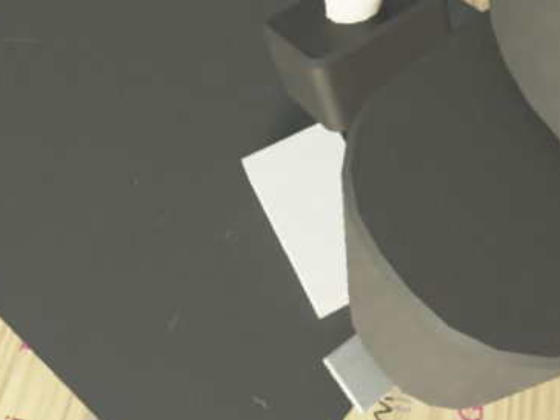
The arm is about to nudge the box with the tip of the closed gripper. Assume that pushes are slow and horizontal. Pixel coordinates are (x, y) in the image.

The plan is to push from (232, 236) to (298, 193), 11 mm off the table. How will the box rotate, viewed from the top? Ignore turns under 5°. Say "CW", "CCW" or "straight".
CW
